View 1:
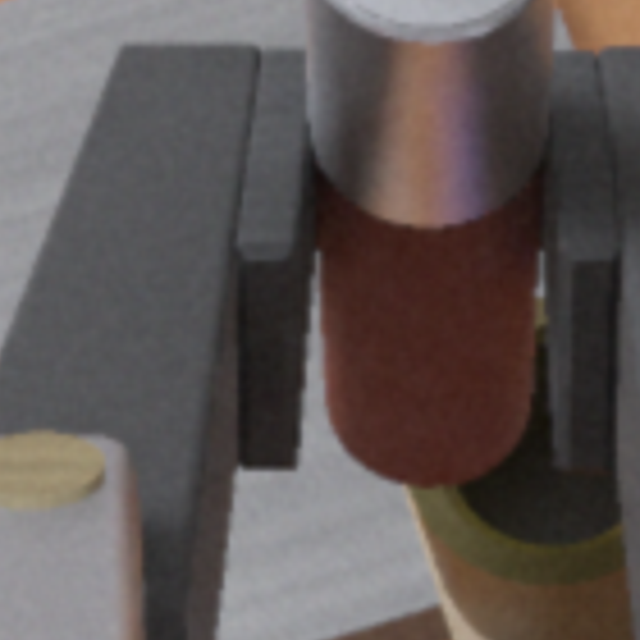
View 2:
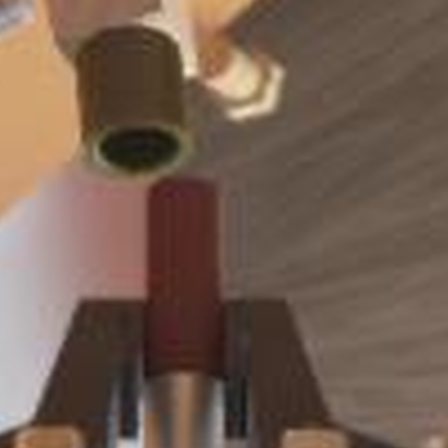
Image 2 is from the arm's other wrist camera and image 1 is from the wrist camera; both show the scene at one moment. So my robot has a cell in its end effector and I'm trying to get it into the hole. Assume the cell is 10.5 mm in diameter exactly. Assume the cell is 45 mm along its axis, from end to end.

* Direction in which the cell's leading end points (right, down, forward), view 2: [0.00, -0.95, 0.30]

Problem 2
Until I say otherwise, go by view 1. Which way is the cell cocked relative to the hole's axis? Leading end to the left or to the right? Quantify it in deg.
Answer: 7° left

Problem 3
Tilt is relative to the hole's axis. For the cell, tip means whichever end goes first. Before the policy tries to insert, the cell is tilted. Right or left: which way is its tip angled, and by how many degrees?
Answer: Left, 7 degrees

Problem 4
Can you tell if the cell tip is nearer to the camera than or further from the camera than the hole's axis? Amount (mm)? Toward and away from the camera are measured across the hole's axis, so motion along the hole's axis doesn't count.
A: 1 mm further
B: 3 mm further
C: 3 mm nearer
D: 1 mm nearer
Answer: A

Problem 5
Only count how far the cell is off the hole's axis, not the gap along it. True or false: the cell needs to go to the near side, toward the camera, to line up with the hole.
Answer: True

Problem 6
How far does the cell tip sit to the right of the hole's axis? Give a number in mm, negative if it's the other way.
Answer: -6

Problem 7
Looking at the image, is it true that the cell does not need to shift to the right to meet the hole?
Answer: No
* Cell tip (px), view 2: (183, 189)
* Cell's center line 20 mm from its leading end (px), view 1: (428, 210)
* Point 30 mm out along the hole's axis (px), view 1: (503, 219)
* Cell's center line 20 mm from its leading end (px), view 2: (182, 325)
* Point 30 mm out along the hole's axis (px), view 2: (157, 344)
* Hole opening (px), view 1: (552, 438)

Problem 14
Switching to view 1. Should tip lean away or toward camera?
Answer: away
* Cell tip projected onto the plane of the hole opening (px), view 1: (441, 441)
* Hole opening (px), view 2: (137, 151)
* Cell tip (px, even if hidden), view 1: (427, 396)
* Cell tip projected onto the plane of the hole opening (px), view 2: (178, 147)

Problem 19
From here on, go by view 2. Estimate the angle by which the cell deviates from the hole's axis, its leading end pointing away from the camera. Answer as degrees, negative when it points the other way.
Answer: -5
